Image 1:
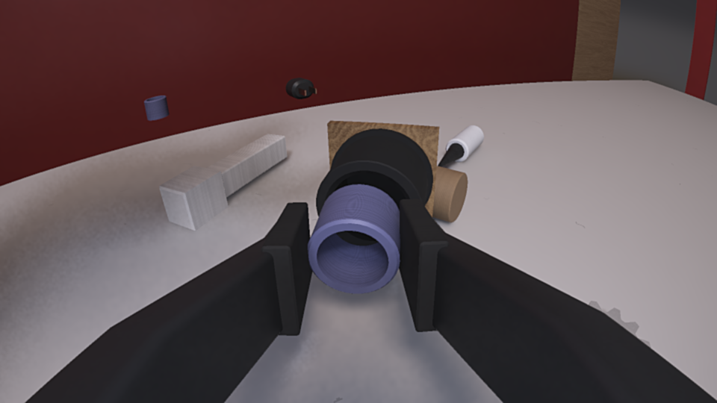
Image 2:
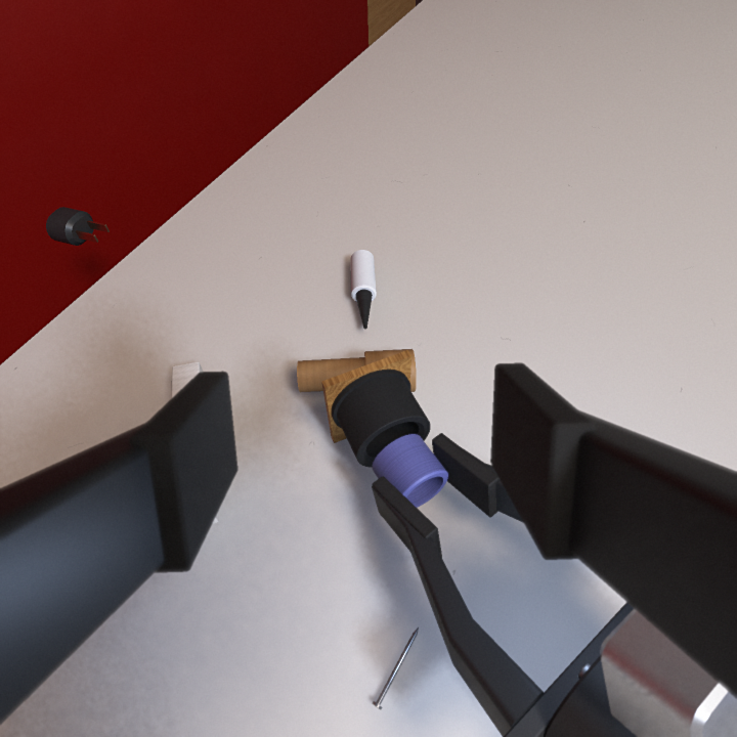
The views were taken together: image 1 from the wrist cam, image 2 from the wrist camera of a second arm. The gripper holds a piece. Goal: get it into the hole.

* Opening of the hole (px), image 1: (368,211)
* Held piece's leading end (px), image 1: (360,220)
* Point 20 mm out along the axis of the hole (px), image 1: (355,244)
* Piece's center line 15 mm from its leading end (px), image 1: (355,246)
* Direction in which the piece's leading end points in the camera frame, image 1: [0.11, -0.47, 0.87]
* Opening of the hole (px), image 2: (394,443)
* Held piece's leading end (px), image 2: (397,454)
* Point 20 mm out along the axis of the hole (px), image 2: (413,478)
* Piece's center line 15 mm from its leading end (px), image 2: (414,479)
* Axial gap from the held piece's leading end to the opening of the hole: 5.8 mm
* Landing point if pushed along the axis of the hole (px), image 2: (391,444)
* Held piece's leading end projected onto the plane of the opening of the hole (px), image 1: (364,212)

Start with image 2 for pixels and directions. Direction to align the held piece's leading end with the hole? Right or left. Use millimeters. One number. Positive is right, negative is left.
1.5

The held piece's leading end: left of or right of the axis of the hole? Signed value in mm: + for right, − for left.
-1.5

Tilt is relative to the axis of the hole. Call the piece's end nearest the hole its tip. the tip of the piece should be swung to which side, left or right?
right

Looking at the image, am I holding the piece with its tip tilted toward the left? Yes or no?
Yes
